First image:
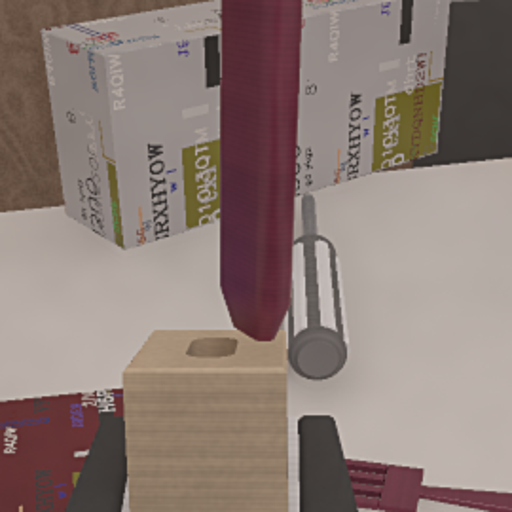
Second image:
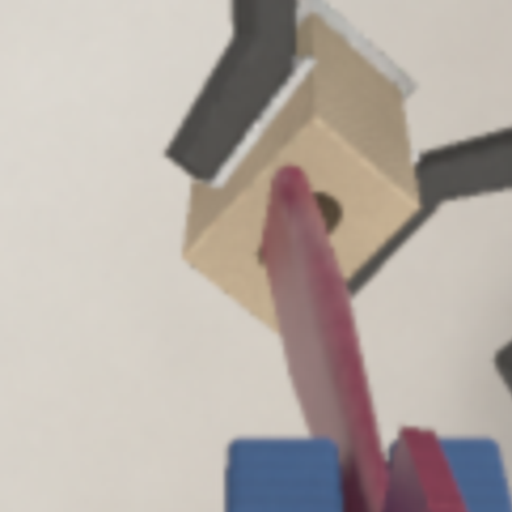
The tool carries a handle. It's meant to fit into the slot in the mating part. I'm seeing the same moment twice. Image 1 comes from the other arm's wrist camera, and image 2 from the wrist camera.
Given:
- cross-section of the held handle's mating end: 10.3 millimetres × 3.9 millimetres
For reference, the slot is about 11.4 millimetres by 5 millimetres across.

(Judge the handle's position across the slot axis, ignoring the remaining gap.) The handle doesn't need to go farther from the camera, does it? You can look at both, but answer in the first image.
Yes, it does.
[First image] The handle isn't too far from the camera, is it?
No, it isn't.
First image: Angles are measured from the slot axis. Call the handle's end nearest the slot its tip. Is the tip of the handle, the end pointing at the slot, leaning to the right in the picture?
No
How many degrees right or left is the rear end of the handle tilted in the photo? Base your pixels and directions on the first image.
2° right.
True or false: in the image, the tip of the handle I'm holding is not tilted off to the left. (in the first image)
False
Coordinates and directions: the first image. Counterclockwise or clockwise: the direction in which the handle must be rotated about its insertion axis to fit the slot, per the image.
clockwise
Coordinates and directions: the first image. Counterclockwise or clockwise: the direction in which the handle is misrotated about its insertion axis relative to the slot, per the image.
counterclockwise
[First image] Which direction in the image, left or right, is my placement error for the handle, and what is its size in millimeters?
Right, 4.2 mm
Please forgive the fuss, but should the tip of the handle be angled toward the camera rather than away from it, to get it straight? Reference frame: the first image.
Yes
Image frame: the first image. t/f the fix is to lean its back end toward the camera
false
